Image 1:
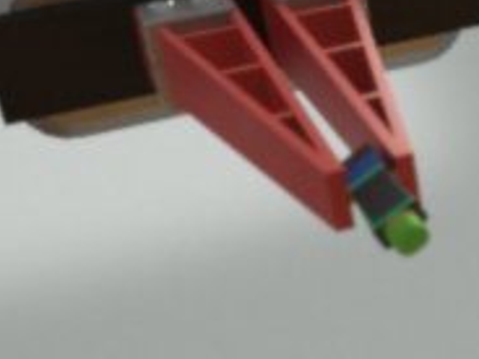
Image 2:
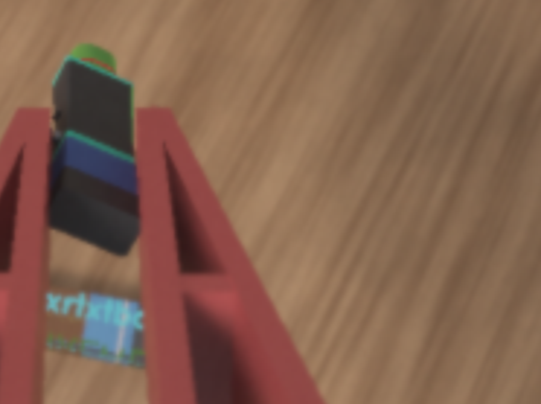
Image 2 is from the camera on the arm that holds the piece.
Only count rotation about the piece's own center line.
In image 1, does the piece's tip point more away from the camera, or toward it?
toward
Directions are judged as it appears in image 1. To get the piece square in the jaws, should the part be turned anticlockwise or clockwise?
clockwise
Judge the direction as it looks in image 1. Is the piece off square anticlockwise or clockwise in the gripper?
anticlockwise
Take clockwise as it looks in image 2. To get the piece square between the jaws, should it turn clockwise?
no
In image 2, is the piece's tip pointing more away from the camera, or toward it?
away
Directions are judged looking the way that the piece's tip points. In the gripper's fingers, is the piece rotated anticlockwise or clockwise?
clockwise
